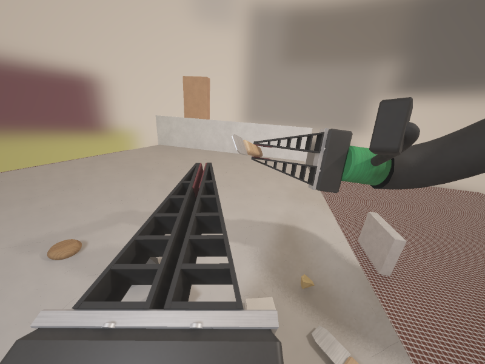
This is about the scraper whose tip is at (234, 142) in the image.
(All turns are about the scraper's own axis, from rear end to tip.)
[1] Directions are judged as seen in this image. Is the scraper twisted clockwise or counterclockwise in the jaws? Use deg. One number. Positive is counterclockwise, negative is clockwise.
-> 29
